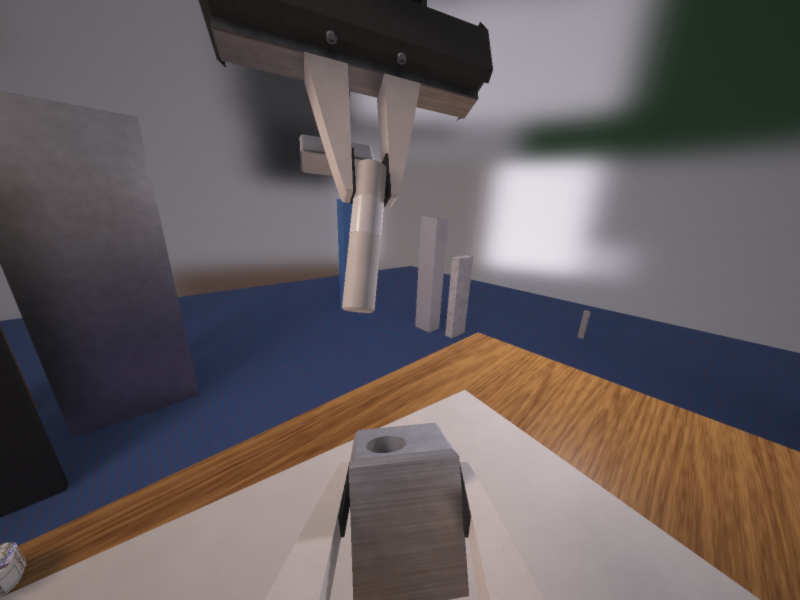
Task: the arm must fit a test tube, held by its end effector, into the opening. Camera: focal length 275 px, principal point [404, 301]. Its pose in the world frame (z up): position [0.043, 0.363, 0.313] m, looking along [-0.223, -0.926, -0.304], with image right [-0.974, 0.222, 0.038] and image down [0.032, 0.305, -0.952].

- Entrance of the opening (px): [386, 443]
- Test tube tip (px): [358, 311]
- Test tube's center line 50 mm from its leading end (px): [368, 207]
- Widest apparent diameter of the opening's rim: 41 px
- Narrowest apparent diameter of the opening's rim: 17 px
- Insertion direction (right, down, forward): [0.06, 0.99, -0.10]
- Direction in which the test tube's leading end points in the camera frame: [-0.07, 0.99, -0.13]
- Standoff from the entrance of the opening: 57 mm
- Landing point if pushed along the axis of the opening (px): [363, 442]
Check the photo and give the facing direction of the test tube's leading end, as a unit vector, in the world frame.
[0.13, 0.41, -0.90]
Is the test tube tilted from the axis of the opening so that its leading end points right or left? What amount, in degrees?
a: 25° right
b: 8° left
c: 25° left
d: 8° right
b
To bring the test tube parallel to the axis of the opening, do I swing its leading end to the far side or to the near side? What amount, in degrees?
Far side, 1°
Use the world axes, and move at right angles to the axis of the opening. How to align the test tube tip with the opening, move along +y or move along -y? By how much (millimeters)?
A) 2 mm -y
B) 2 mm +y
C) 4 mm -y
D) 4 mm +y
D
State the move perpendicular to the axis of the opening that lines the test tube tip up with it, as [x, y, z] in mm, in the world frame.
[-9.4, 4.2, 1.9]
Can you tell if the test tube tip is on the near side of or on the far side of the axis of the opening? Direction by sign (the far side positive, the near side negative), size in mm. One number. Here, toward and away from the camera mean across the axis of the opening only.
4
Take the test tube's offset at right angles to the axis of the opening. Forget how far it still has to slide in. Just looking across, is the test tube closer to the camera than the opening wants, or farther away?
farther away
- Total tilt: 8°
